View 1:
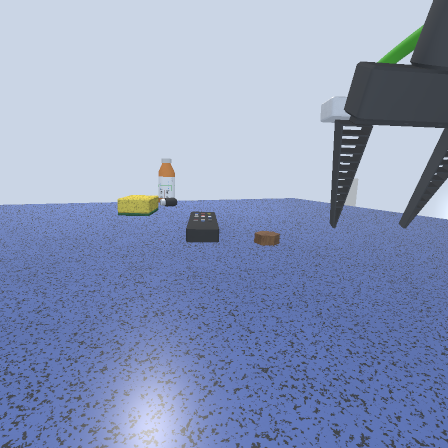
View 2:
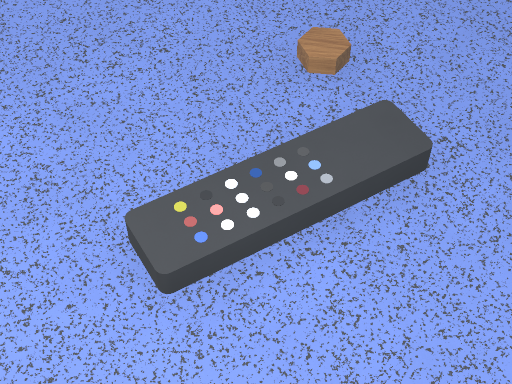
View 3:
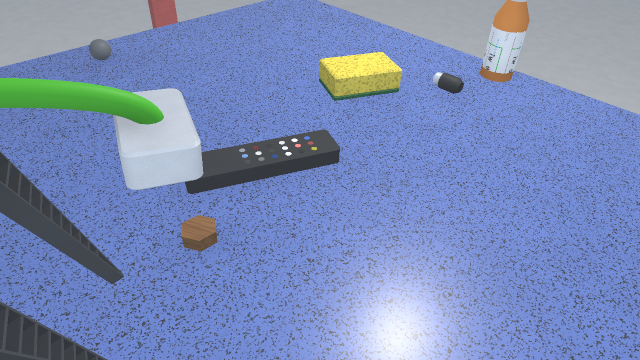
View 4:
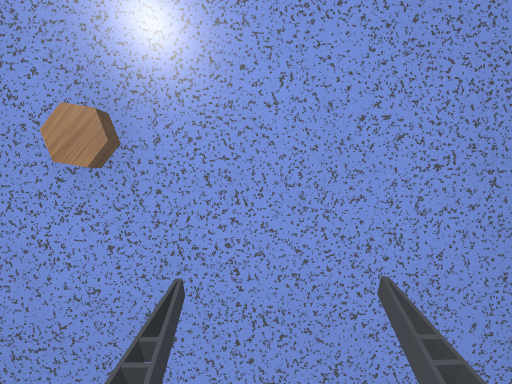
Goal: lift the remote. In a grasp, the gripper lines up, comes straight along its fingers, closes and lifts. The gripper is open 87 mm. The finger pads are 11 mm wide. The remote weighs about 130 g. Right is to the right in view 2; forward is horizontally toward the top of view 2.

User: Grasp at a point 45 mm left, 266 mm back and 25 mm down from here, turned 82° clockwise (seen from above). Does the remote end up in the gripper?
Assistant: No
